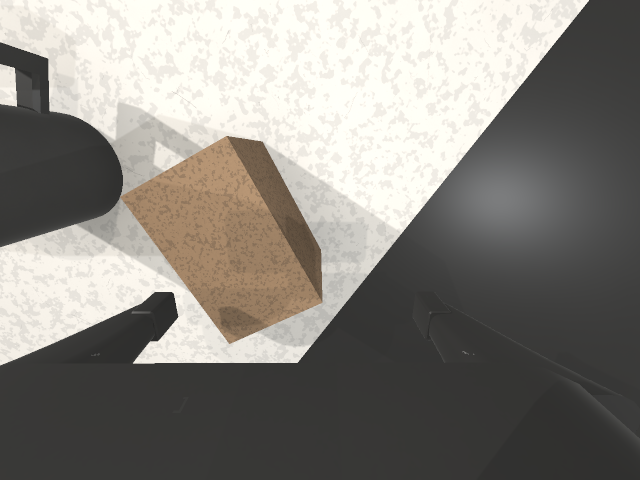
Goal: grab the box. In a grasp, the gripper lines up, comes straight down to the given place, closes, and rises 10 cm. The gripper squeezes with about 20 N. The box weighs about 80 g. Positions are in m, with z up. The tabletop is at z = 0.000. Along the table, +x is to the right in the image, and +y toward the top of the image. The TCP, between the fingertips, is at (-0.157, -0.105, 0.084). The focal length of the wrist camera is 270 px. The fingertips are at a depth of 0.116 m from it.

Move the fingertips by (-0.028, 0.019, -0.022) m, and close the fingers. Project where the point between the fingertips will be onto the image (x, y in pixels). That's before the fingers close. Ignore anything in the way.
(241, 246)

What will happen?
It's held firmly, and lifts cleanly.

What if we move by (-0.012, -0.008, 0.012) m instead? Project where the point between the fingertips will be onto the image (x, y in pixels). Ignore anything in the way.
(263, 340)

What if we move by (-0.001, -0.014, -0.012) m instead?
(295, 317)

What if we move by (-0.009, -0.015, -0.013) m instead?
(281, 316)
